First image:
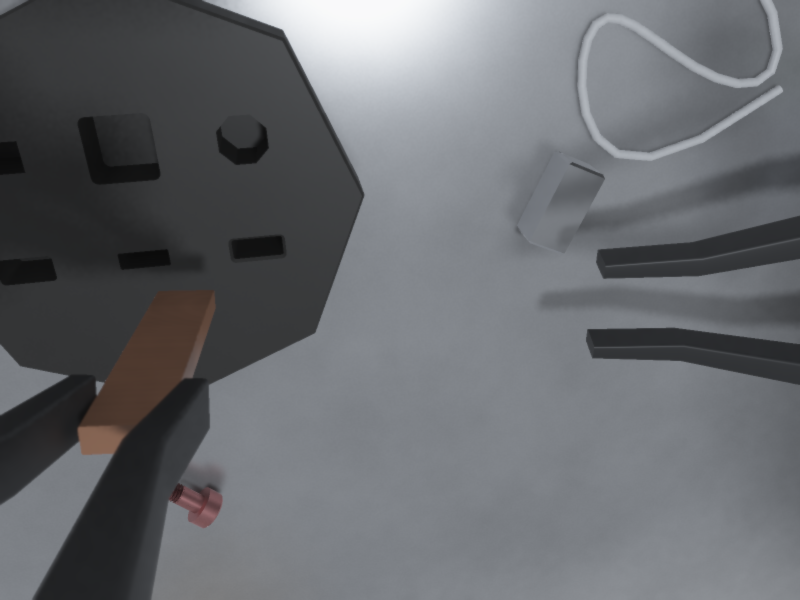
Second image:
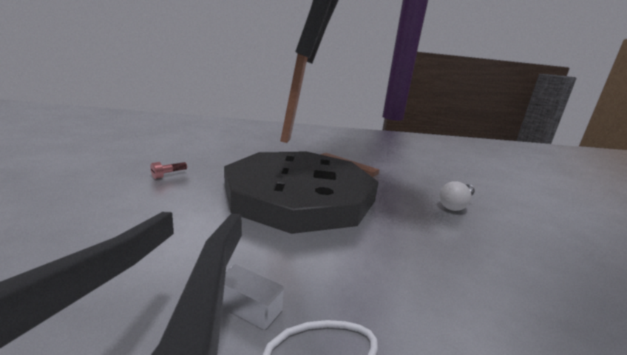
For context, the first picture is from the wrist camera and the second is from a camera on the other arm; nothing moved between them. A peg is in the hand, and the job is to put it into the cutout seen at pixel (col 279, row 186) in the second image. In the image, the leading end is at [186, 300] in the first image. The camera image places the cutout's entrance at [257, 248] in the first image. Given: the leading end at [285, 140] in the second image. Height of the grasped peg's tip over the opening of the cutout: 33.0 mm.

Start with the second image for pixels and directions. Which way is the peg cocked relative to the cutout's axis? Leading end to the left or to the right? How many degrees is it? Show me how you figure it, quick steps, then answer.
Leading end at [285, 140]
50 mm back along its center line: [298, 77]
If it were straight, that would be at [289, 76]
The difference has a component of 9.1 px to the right
At about 1.32 px/mm, that's 9.1 / 1.32 = 6.9 mm
Its tail end leans asin(6.9 / 50) = 8° that way, so its leading end points to the left
Answer: left, 8 degrees
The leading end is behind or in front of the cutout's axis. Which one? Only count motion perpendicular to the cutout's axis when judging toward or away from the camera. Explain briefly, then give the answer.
The second image: leading end at [285, 140], cutout at [279, 186]
The first image: leading end at [186, 300], cutout at [257, 248]
Let g be the gap along the axis, d the offset away from the second image's camera, and s the offset to the right in the second image
s ≈ 2.6 mm
In the second image it looks 38.0 mm out along the axis: 0.92 g + 0.4 d = 38.0
In the first image it looks -19.3 mm across the axis (right is positive): -0.96 d - 0.26 s = -19.3
Solving: g = 32.9 mm, d = 19.4 mm
Answer: behind
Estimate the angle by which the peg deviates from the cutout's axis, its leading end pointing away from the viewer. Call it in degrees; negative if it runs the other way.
-1
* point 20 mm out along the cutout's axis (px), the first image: [257, 274]
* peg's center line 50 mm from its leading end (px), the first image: [151, 377]
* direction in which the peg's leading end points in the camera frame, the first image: [-0.12, -0.34, 0.93]
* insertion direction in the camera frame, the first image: [-0.16, -0.46, 0.87]
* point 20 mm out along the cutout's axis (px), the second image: [280, 162]
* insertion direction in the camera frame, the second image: [-0.09, 0.92, 0.37]
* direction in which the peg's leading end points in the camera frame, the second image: [-0.23, 0.91, 0.34]
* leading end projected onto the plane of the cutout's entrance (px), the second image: [283, 177]
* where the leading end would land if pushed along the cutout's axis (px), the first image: [196, 253]
